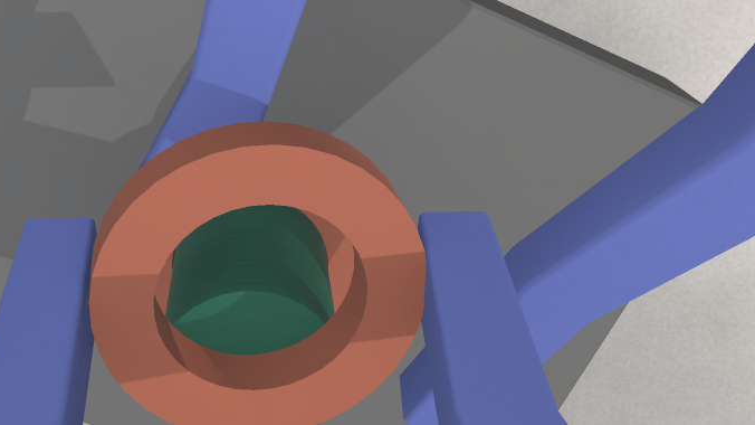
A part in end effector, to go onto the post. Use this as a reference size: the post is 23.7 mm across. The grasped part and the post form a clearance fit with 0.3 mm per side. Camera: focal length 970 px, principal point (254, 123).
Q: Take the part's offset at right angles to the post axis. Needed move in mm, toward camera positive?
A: -16.2 mm
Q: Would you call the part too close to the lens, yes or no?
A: Yes
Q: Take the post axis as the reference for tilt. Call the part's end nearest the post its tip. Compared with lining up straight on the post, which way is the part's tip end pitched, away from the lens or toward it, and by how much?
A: Toward the lens, 3.0°
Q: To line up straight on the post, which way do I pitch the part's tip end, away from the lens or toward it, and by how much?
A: Away from the lens, 3.0°
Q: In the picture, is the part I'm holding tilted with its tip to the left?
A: Yes
